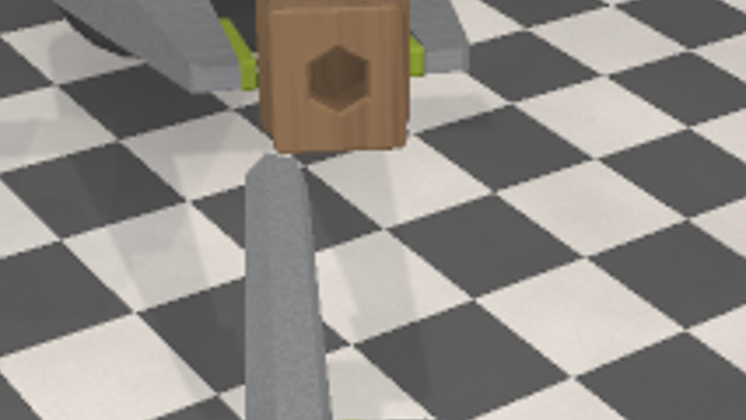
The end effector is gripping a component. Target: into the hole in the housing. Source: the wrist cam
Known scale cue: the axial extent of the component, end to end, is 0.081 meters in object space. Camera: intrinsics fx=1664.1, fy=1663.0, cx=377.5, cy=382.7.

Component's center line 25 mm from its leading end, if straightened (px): (279, 252)
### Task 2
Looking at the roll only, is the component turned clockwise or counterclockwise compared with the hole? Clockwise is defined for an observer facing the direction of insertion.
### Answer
Counterclockwise
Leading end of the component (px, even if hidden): (276, 180)
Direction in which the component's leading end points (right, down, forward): [-0.07, -0.43, 0.90]
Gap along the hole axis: 16 mm
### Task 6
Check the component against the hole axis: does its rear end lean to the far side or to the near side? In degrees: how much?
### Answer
0 degrees
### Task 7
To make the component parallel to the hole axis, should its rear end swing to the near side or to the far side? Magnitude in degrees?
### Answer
0 degrees
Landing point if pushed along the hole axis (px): (274, 141)
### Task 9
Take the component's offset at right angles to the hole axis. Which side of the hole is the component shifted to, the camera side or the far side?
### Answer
The far side, 7 mm.
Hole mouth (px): (338, 81)
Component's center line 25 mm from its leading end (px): (280, 254)
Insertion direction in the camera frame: [-0.07, -0.43, 0.90]
